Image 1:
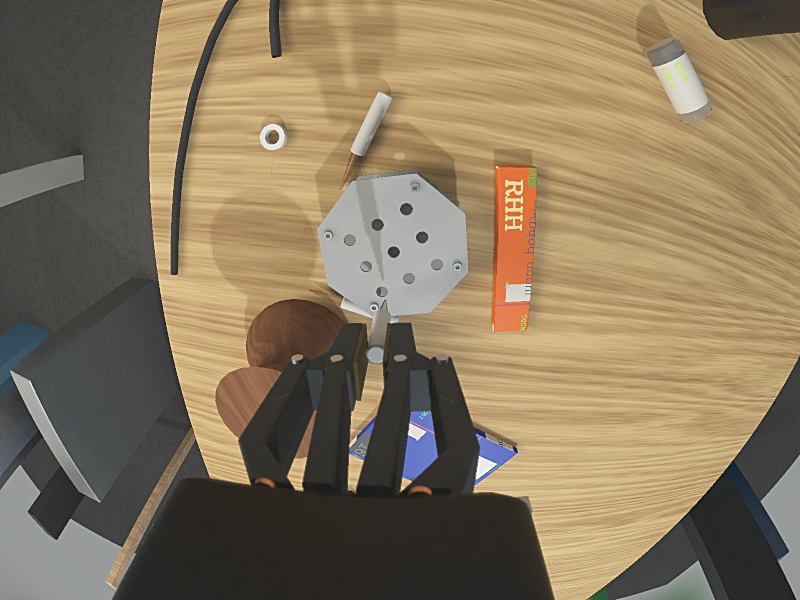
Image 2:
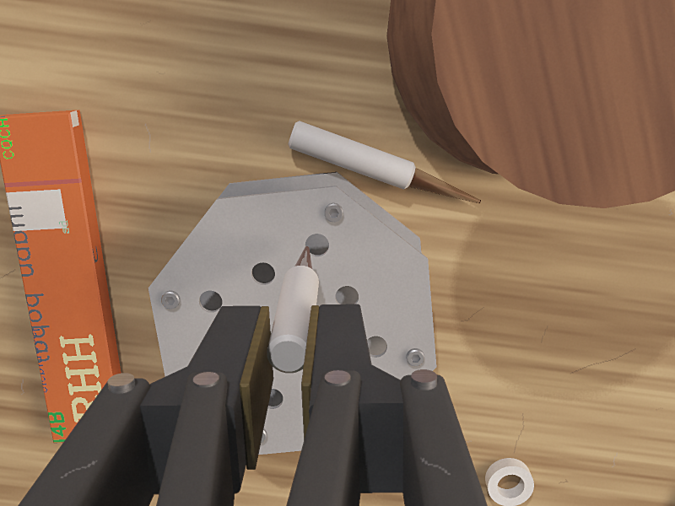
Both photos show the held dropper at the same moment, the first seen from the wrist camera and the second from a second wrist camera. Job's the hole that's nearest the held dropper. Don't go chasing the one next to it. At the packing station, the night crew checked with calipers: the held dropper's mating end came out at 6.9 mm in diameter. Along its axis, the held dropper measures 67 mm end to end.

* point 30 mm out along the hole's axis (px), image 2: (313, 274)
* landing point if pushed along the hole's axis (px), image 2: (308, 240)
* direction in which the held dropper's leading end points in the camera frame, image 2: [0.02, -0.35, 0.94]
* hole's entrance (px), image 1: (381, 291)
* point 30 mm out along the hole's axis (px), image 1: (377, 314)
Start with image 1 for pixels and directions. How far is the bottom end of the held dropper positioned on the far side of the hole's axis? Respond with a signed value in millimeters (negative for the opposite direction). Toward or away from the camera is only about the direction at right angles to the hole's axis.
+1
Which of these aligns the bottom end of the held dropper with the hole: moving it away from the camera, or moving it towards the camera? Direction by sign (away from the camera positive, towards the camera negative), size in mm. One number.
-1
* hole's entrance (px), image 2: (317, 245)
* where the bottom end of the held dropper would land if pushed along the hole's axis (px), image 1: (386, 294)
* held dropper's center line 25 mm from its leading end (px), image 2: (301, 280)
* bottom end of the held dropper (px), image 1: (385, 300)
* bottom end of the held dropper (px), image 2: (306, 248)
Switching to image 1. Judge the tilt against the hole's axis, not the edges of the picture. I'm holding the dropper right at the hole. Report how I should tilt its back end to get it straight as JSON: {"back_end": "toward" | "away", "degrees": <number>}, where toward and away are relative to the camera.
{"back_end": "away", "degrees": 5}
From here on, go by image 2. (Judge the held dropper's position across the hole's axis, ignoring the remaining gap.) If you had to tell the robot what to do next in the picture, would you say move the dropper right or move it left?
I'd say move it right.
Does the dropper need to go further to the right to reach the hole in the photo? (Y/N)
Y
